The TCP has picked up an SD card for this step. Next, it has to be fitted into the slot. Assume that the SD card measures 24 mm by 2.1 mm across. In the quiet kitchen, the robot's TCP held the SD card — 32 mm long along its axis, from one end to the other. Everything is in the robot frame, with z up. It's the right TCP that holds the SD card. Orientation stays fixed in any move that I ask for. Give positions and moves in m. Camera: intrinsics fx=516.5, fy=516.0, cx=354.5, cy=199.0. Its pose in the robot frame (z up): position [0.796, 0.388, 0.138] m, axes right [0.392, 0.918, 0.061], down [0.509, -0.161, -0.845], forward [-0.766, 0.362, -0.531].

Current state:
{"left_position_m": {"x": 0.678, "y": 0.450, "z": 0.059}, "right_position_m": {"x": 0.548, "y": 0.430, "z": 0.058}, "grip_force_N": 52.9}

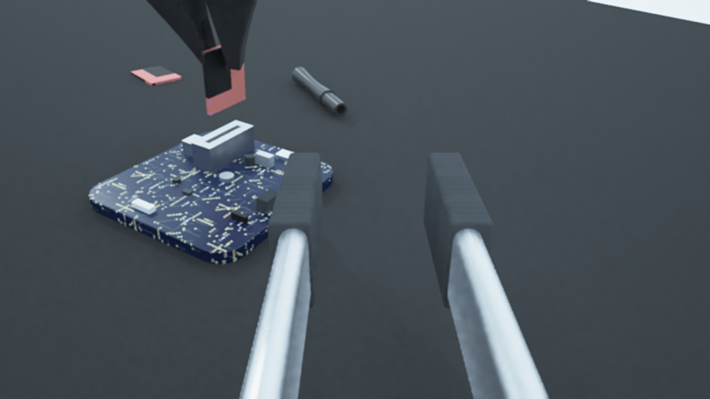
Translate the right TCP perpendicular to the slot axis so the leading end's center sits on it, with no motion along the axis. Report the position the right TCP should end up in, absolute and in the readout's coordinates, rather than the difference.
{"x": 0.548, "y": 0.427, "z": 0.058}
